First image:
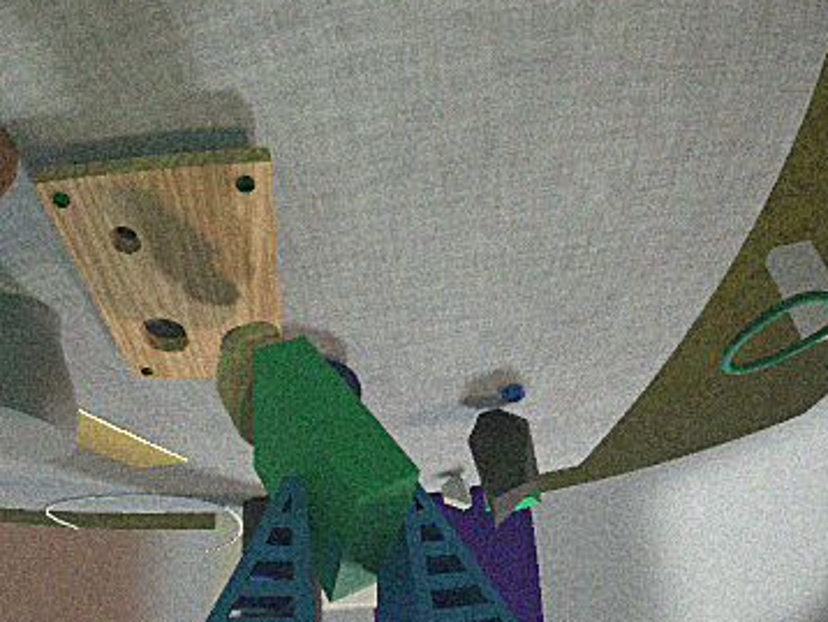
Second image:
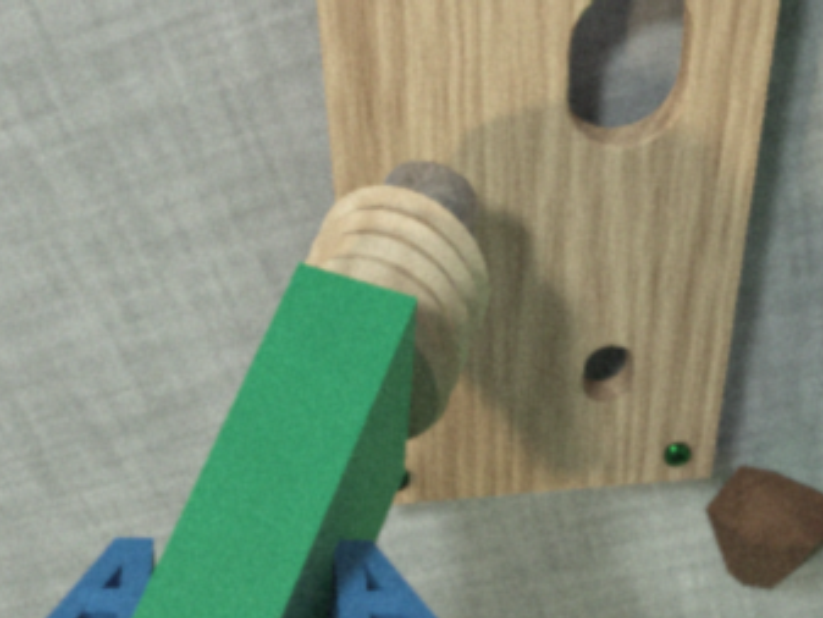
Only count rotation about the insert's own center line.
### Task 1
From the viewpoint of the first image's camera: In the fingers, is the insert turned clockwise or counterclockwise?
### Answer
counterclockwise
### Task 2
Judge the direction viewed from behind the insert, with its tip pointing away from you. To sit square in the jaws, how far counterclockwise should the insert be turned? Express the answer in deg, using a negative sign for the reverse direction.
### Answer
-5
